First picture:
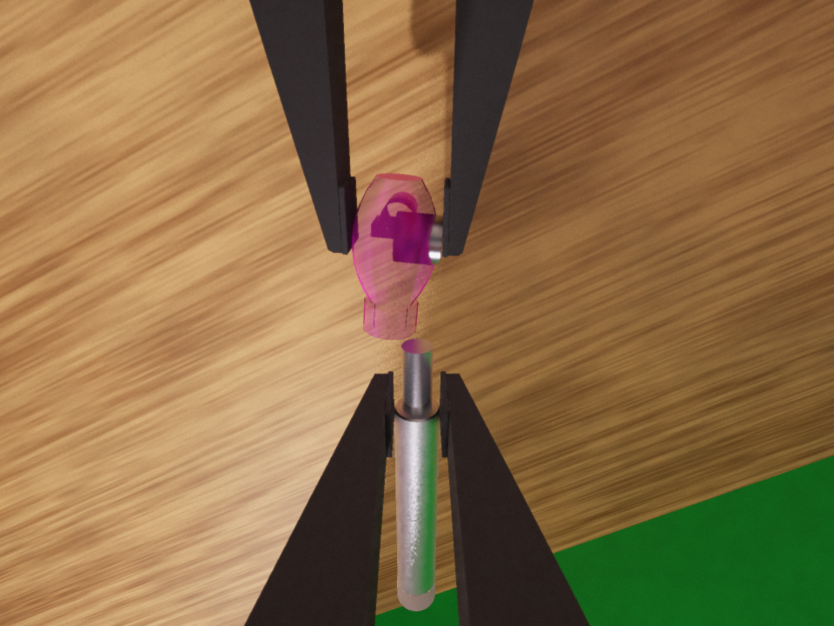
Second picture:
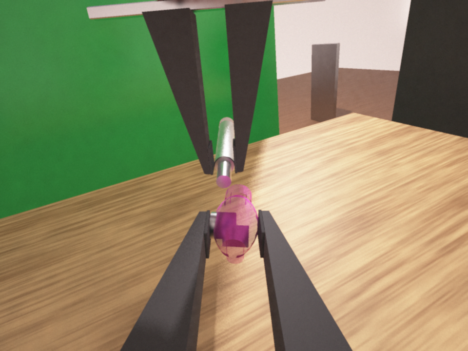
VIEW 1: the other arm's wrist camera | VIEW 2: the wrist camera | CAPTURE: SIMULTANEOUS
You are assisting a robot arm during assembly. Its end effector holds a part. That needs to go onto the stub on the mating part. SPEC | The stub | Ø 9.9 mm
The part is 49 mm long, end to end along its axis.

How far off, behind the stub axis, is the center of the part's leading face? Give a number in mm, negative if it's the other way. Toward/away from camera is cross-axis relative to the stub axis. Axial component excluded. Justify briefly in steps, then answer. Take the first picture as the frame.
The first picture: leading end at x=389, y=328, stub at x=417, y=345
The second picture: leading end at x=238, y=195, stub at x=223, y=181
Let g be the gap along the axis, d the offset away from the first picture's camera, and s the offset to the right in the first picture
s ≈ -8.8 mm
In the first picture it looks 5.8 mm out along the axis: 0.88 g + 0.48 d + 0.02 s = 5.8
In the second picture it looks 8.3 mm out along the axis: 0.51 g + 0.85 d + 0.15 s = 8.3
Solving: g = 0.9 mm, d = 10.8 mm
So: 10.8
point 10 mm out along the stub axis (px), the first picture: x=417, y=316
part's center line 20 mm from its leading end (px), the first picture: x=393, y=270
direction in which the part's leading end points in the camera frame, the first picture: [-0.08, 0.91, 0.40]
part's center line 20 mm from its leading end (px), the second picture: x=236, y=213
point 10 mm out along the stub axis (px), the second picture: x=223, y=190
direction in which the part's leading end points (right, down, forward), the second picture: [0.07, -0.50, 0.86]
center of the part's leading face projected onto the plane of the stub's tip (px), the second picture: x=238, y=194
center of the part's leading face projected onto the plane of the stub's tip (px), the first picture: x=389, y=330
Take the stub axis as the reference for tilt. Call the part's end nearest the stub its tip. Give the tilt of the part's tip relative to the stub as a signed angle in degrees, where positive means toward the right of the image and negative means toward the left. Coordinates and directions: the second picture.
+4°
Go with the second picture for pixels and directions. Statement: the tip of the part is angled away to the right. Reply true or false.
true
